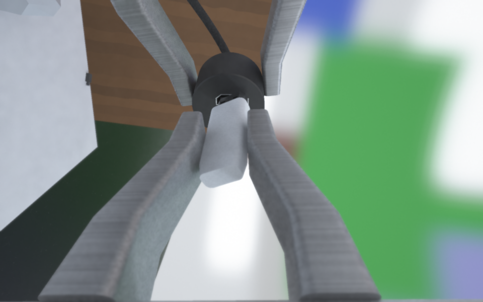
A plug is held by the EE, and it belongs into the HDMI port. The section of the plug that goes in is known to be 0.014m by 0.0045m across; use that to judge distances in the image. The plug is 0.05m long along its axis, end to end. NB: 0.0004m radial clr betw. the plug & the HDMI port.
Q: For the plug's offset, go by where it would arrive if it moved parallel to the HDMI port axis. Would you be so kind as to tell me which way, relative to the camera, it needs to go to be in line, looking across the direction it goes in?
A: Away from the camera

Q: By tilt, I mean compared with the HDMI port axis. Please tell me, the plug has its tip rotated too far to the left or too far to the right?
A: Too far to the right.

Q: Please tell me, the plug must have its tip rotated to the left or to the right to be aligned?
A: To the left.

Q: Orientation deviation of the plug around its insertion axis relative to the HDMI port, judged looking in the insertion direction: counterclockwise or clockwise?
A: counterclockwise

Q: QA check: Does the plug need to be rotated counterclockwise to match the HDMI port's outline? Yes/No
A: No

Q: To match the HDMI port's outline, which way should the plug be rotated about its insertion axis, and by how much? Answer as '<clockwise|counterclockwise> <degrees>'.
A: clockwise 26
